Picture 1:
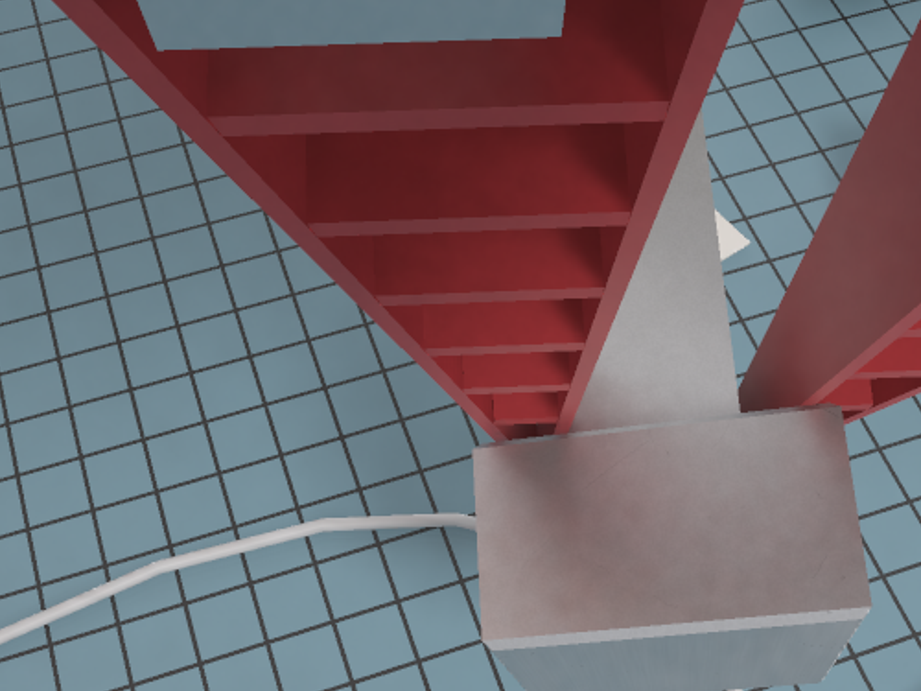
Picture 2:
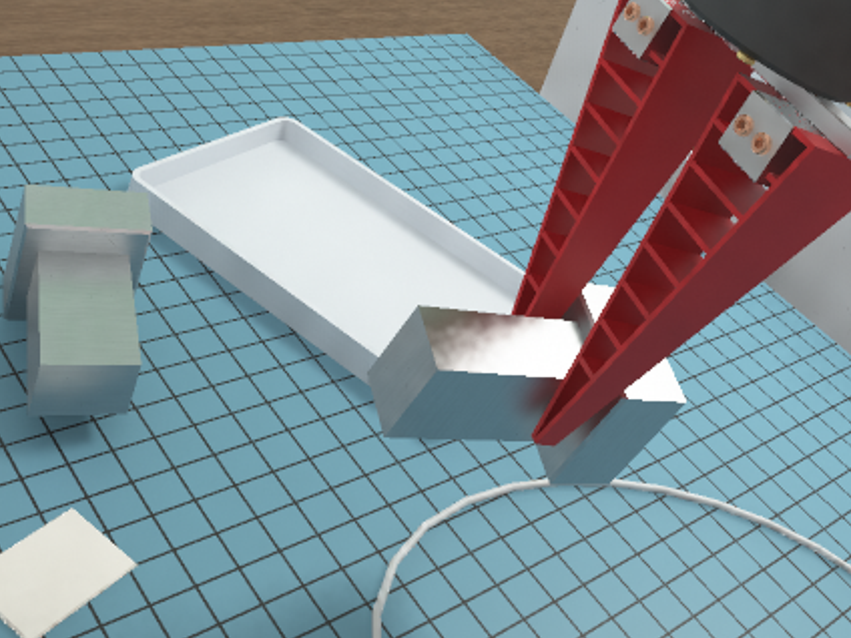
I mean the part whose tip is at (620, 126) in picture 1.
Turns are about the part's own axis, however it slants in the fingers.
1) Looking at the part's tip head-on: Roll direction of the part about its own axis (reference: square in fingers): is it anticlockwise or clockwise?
clockwise

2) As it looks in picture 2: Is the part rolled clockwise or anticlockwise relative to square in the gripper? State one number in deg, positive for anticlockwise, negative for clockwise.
-11
